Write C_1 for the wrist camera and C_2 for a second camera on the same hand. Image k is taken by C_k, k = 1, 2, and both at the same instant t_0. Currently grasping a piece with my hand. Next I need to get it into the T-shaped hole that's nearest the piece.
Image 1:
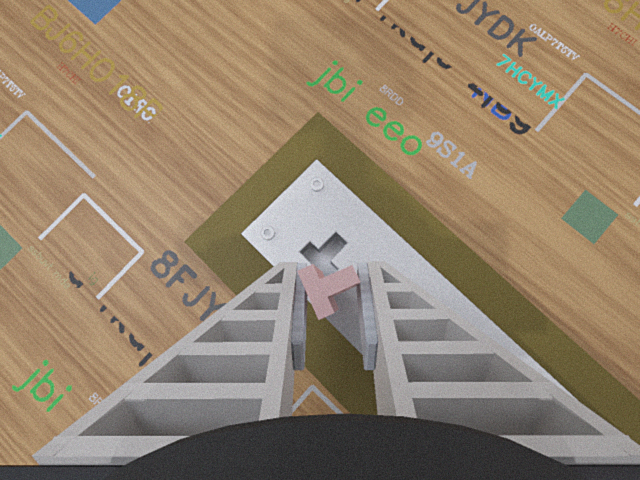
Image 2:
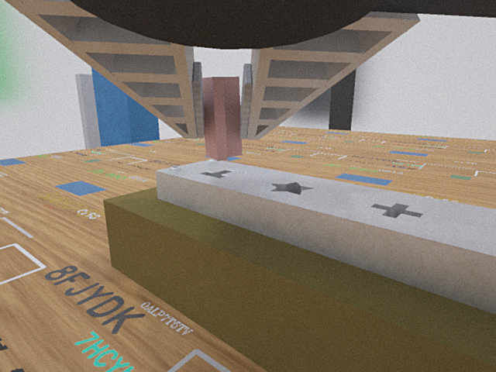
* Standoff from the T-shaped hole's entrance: 8.3 mm
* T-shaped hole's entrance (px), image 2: (219, 172)
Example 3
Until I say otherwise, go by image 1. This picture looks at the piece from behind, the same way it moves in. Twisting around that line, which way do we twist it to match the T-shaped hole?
Counterclockwise.
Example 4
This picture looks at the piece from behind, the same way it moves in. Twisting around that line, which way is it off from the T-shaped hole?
Clockwise.
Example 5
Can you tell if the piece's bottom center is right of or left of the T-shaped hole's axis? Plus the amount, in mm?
Right, 2.6 mm
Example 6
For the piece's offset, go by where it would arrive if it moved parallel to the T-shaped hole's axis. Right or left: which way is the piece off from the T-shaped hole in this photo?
It's off to the right.
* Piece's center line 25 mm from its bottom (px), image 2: (221, 78)
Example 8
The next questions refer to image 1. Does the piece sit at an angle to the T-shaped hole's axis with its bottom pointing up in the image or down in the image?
Up
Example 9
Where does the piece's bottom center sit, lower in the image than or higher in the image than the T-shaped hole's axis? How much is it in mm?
Lower, 10.6 mm
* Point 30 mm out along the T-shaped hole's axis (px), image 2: (217, 90)
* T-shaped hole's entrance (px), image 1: (327, 251)
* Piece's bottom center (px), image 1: (337, 287)
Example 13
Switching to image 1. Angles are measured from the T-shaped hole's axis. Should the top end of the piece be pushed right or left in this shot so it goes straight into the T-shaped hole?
Right.
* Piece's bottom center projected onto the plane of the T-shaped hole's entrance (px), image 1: (337, 288)
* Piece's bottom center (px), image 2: (226, 156)
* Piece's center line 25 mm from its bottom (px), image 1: (332, 284)
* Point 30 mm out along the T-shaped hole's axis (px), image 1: (324, 230)
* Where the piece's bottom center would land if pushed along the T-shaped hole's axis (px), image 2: (226, 179)
